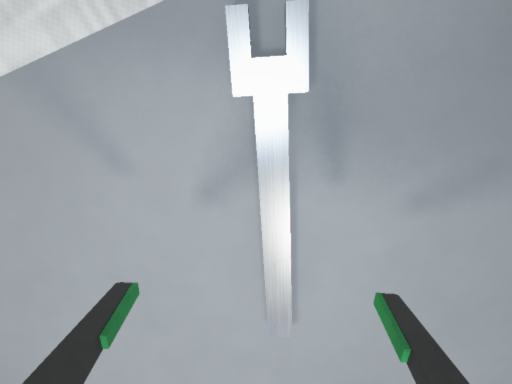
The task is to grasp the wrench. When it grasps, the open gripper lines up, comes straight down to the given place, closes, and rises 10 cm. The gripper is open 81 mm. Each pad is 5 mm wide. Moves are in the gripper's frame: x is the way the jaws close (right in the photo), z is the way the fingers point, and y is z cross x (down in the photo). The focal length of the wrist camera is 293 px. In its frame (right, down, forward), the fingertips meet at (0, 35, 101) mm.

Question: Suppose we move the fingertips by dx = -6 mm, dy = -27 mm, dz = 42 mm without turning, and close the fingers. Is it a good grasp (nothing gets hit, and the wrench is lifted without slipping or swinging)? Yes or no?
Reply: Yes

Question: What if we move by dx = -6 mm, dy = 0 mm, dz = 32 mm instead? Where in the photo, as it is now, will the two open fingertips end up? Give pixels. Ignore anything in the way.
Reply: (155, 237) and (336, 244)

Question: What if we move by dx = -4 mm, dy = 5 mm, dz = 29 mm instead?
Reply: (158, 250) and (340, 257)

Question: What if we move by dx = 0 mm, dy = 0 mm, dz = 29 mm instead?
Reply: (165, 241) and (350, 249)
